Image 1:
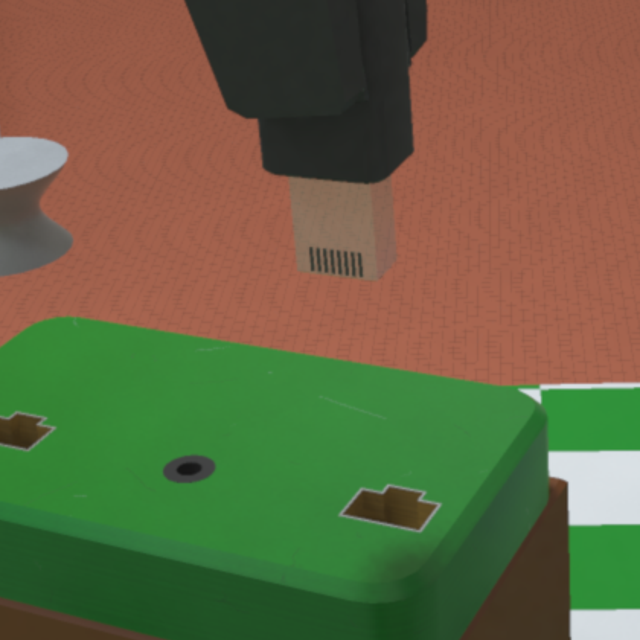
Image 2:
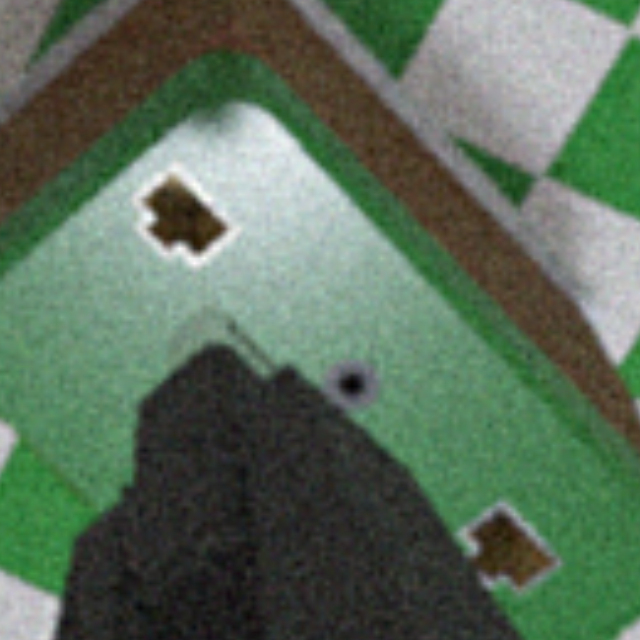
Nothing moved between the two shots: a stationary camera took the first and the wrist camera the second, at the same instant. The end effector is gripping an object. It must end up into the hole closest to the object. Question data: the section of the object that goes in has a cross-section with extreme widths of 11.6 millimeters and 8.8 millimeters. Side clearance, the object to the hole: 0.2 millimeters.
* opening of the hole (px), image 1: (390,509)
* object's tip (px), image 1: (347,267)
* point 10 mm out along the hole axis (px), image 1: (386,449)
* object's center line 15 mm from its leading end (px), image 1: (338,162)
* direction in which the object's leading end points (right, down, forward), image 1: [0.08, 0.92, 0.39]
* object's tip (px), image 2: (227,354)
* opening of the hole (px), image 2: (185,215)
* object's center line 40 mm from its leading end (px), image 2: (247,594)
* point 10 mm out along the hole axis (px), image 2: (185,247)
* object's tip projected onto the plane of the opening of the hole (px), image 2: (219,204)
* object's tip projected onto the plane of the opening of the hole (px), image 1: (365,523)

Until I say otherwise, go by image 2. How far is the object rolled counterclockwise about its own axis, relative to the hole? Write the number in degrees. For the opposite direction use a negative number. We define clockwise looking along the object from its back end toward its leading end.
1

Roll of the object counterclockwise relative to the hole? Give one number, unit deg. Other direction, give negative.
1

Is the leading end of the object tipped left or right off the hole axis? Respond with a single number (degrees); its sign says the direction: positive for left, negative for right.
1

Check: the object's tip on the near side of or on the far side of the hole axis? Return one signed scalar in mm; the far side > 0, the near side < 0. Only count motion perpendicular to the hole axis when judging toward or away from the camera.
-1.5

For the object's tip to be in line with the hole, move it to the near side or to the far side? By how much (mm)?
far side, 1.5 mm
